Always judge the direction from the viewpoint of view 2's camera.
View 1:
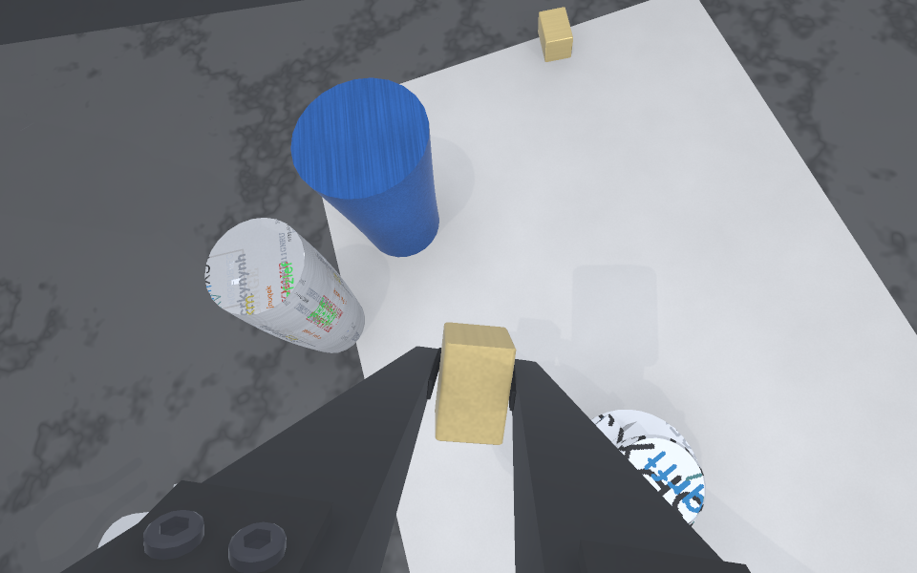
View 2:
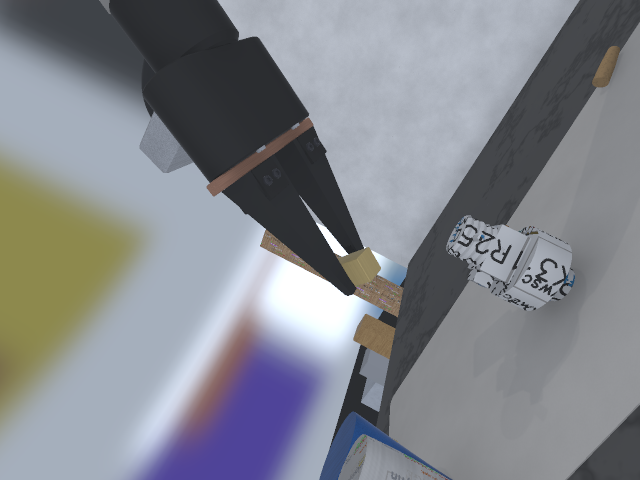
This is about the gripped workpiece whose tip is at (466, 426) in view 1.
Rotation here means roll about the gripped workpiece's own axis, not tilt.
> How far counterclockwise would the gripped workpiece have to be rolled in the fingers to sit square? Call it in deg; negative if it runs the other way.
8
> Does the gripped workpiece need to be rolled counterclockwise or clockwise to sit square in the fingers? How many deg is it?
8° counterclockwise
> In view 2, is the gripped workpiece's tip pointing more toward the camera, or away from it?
Toward
